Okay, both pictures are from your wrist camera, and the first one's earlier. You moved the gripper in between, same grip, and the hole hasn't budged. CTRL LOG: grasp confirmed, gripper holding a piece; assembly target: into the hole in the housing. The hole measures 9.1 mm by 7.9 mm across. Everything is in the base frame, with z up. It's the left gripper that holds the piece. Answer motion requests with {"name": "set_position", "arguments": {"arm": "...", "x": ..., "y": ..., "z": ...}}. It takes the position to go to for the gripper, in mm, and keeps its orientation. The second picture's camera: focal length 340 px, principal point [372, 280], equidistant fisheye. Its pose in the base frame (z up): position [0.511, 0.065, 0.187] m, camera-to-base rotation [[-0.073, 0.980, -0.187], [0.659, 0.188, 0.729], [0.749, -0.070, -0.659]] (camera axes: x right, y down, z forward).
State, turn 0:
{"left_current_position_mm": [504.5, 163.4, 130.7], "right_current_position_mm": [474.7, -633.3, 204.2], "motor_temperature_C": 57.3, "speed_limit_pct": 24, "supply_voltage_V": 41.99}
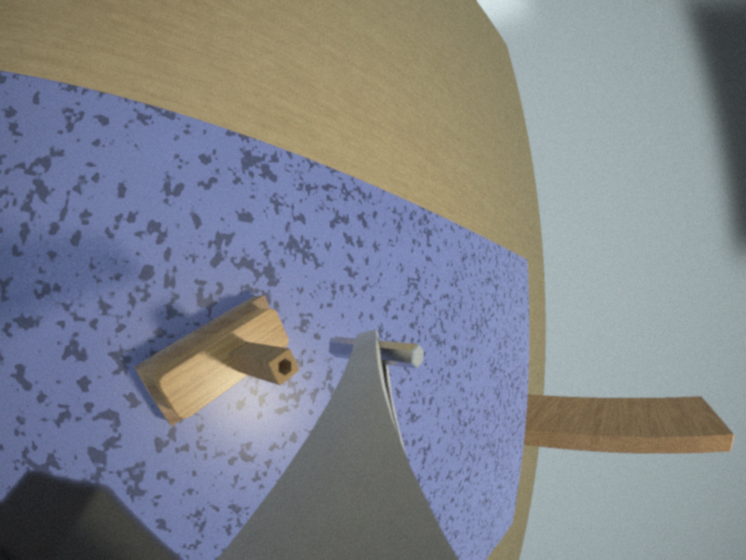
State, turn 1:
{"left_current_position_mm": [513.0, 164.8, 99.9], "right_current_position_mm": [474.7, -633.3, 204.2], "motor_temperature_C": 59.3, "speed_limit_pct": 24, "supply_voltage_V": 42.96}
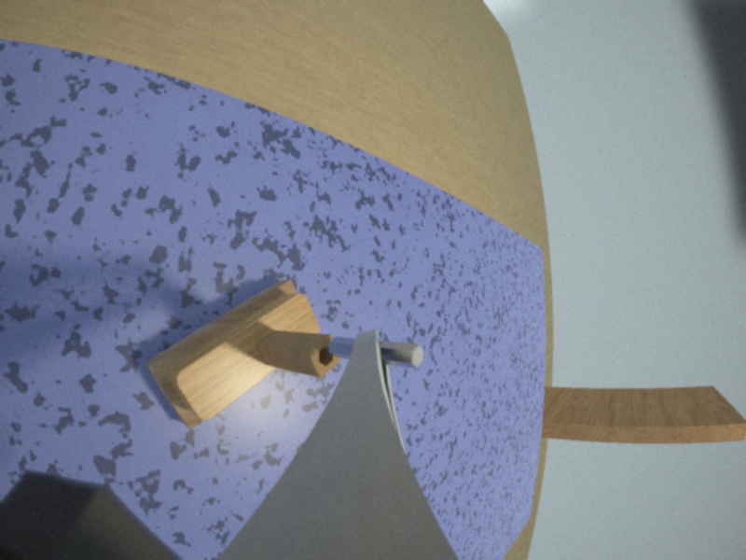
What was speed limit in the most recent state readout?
24%

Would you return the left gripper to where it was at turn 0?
{"name": "set_position", "arguments": {"arm": "left", "x": 504.5, "y": 163.4, "z": 130.7}}
